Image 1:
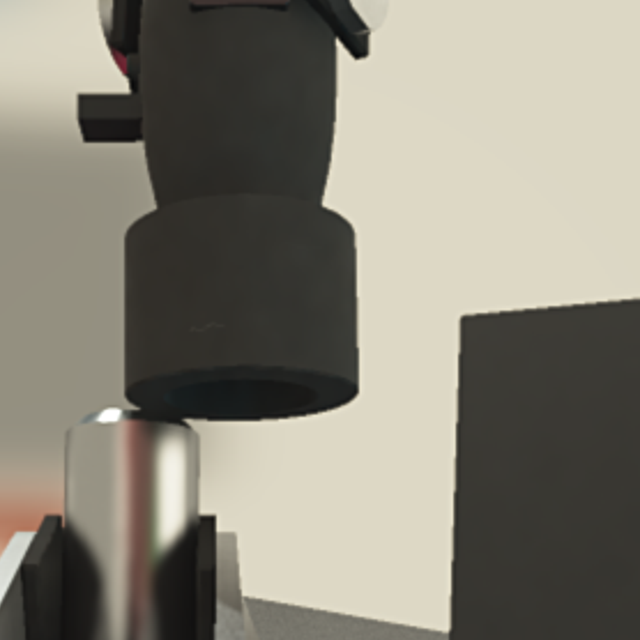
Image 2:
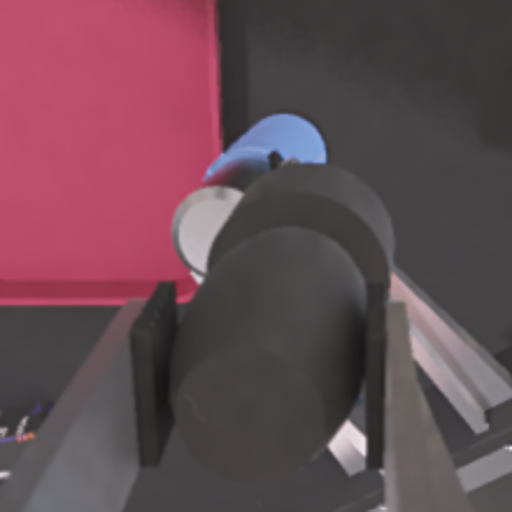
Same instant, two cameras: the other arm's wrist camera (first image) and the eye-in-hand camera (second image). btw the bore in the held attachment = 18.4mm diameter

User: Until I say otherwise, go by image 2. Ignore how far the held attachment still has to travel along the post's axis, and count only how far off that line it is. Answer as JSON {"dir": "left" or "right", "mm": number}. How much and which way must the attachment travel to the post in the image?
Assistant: {"dir": "left", "mm": 16}
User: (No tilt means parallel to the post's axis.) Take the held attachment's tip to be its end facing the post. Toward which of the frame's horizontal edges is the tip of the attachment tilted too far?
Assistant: Toward the top edge
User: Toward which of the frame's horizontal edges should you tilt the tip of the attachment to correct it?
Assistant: Toward the bottom edge
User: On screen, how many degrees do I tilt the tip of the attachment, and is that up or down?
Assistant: 2°, down
